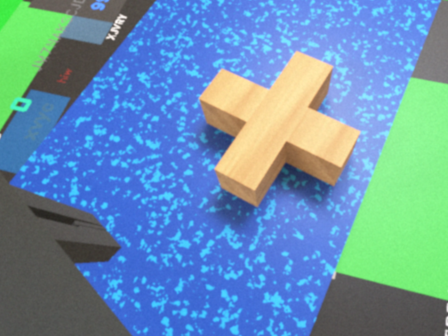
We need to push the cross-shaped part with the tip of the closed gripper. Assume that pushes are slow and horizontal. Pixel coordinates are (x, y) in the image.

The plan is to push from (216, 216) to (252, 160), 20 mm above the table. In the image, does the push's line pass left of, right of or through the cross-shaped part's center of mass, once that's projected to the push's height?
Through it

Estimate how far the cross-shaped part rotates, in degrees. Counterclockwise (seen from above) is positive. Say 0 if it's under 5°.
0
